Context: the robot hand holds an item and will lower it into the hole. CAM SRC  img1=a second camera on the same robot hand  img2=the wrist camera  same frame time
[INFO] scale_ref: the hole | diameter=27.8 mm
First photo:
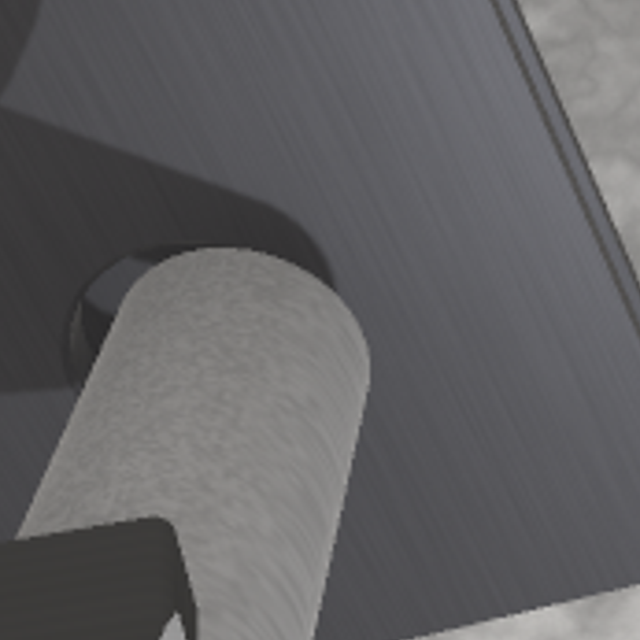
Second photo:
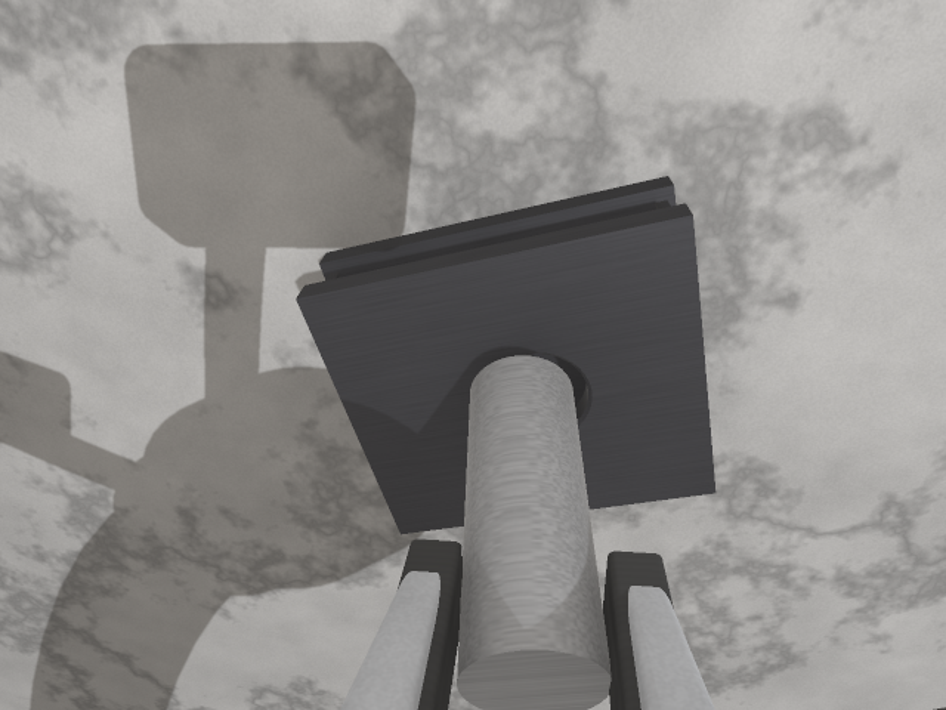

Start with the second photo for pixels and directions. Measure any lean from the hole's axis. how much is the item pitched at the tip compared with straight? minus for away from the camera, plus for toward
+7°

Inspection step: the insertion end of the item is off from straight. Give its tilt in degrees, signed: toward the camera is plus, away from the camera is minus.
7°

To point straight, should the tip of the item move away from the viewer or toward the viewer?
away

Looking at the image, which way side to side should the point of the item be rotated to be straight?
Right

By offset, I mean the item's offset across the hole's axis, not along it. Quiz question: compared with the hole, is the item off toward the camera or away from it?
Toward it

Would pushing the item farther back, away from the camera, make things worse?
No

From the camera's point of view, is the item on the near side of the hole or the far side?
The near side.

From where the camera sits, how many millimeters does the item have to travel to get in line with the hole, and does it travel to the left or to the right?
4.1 mm, to the right

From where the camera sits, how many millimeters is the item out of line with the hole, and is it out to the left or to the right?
4.1 mm, to the left
